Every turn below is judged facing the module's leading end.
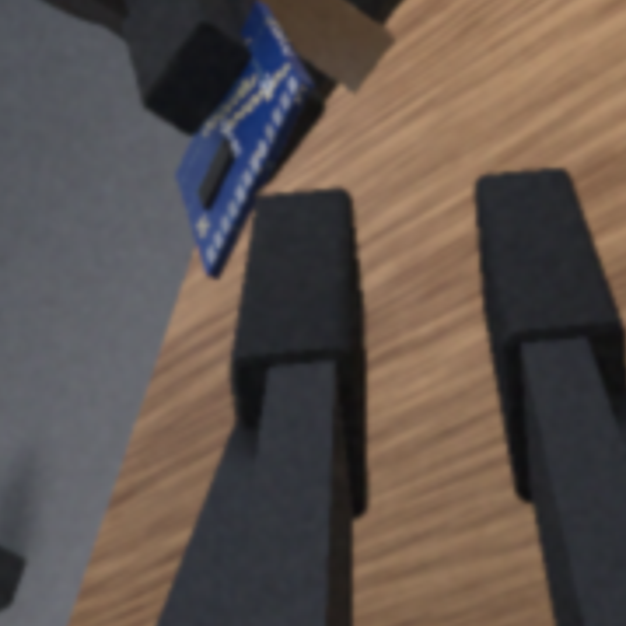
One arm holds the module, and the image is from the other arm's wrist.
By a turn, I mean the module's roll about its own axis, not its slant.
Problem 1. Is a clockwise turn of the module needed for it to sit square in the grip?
Yes
